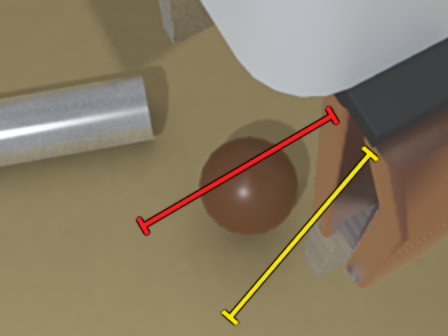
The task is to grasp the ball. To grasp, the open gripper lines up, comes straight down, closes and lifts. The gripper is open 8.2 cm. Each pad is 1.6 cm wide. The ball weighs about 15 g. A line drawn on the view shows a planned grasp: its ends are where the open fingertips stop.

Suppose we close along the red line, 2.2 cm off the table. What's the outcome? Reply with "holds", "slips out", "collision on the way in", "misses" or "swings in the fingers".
holds
